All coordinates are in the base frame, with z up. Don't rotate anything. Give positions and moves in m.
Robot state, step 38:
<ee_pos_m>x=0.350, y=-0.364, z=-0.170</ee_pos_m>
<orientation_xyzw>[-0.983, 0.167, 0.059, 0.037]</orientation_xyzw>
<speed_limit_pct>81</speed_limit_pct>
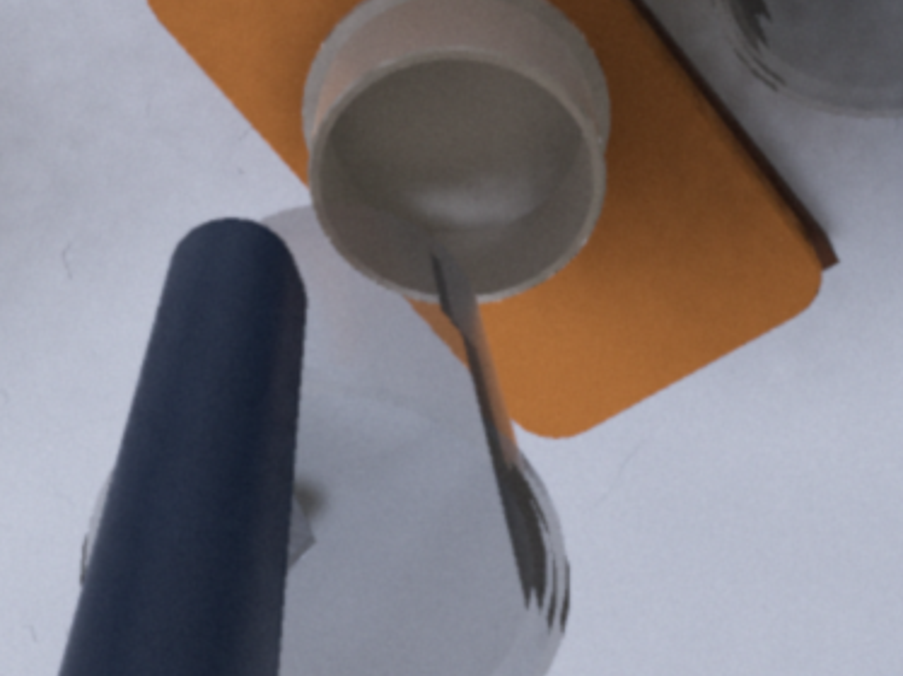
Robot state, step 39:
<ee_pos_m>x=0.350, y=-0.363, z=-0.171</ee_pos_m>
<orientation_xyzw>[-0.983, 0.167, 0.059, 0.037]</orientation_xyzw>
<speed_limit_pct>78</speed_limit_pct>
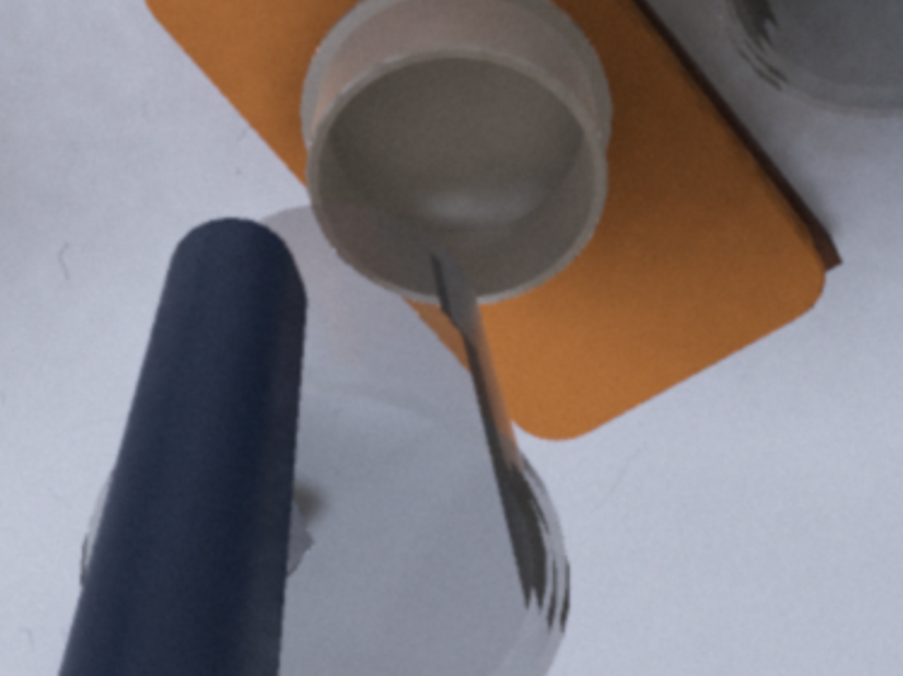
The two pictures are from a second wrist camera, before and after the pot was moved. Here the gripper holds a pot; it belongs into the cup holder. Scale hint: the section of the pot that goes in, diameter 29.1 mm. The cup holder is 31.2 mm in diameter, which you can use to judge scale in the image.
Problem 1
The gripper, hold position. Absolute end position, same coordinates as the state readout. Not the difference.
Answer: x=0.350, y=-0.363, z=-0.171
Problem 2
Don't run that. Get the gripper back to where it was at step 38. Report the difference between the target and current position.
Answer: x=0.000, y=-0.001, z=0.001
